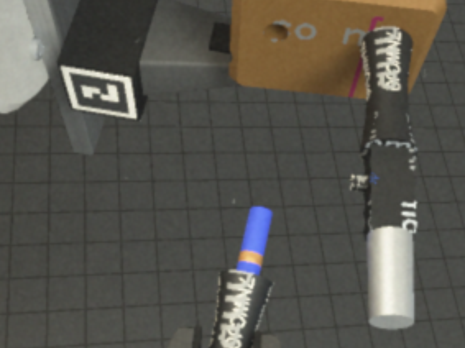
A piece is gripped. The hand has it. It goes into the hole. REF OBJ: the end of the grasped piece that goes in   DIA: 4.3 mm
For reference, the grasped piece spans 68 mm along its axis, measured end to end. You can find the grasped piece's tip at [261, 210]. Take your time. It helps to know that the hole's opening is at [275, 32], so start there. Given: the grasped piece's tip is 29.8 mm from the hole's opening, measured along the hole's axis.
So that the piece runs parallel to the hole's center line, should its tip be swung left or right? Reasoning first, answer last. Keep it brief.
Tip at [261, 210]
20 mm back along its center line: [238, 313]
If it were straight, that would be at [253, 311]
The difference has a component of 14.4 px left
At about 5.64 px/mm, that's 14.4 / 5.64 = 2.6 mm
Its tail end leans asin(2.6 / 20) = 7° that way, so its tip points right
Answer: left
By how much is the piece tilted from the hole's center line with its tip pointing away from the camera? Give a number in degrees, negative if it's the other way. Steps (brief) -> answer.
Tip at [261, 210]
20 mm back along its center line: [238, 313]
If it were straight, that would be at [253, 311]
The difference has a component of 4.7 px farther from the camera
At about 1.83 px/mm, that's 4.7 / 1.83 = 2.6 mm
Its tail end leans asin(2.6 / 20) = 7° that way, so its tip points closer to the camera
Answer: -7
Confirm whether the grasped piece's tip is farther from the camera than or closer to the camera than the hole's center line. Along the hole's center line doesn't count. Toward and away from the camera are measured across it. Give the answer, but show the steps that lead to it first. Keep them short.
Tip at [261, 210], hole at [275, 32]
Gap along the axis ≈ 29.8 mm
Pushed straight in, it lands at [271, 85]
Its miss has a component of 52.3 px farther from the camera
Scale that way ≈ 3.33 px/mm
Offset = 52.3 / 3.33 = 15.7 mm
Answer: farther
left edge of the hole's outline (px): [263, 31]
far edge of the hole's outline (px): [275, 41]
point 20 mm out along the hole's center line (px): [268, 119]
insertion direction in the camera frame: [0.06, -0.89, 0.46]
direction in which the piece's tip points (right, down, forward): [0.20, -0.92, 0.34]
